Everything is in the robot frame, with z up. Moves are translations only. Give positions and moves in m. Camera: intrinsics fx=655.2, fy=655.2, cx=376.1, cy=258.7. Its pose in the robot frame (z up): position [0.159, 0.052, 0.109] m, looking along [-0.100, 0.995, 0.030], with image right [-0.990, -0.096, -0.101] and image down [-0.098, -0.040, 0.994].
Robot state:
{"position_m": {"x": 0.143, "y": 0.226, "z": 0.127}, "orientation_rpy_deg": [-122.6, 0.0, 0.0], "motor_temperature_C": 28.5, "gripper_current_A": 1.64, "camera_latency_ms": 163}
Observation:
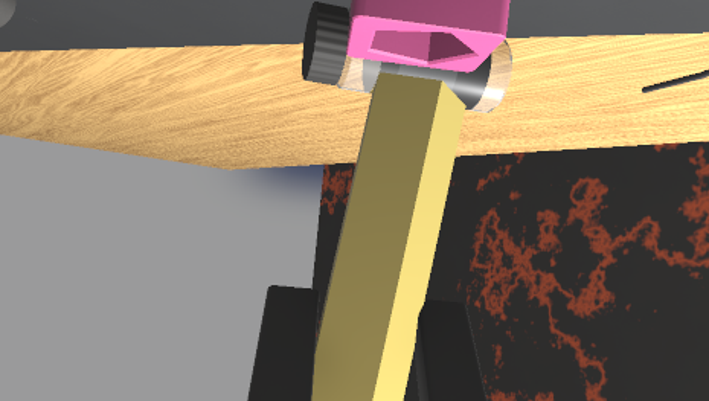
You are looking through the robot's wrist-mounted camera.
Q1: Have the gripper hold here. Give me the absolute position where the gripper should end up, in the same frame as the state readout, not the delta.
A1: {"x": 0.143, "y": 0.226, "z": 0.127}
